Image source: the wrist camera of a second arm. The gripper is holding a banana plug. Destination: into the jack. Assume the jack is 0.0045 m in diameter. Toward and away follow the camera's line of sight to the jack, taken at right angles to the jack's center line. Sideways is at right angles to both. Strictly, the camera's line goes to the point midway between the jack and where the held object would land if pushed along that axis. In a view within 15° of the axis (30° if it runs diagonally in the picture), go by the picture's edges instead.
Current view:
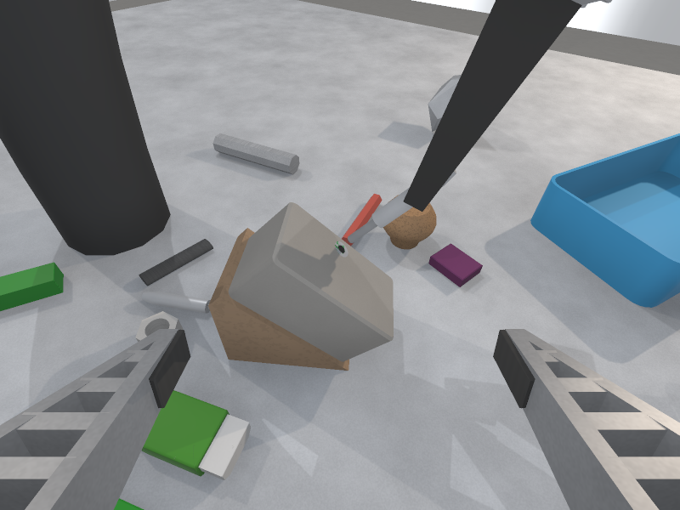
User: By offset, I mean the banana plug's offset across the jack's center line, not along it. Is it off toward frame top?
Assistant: Yes
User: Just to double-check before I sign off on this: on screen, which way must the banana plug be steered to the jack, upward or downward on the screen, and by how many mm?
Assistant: Downward, 1.4 mm
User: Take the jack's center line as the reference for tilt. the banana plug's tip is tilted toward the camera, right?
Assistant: yes
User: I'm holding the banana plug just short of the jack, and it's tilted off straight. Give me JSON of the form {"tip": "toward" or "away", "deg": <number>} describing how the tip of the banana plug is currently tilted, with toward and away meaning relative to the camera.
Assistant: {"tip": "toward", "deg": 3}
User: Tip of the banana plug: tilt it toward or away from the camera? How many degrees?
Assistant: Away, 3°
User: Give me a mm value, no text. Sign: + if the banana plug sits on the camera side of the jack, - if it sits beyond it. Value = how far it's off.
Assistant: -1.6
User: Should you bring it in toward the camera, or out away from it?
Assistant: In toward the camera
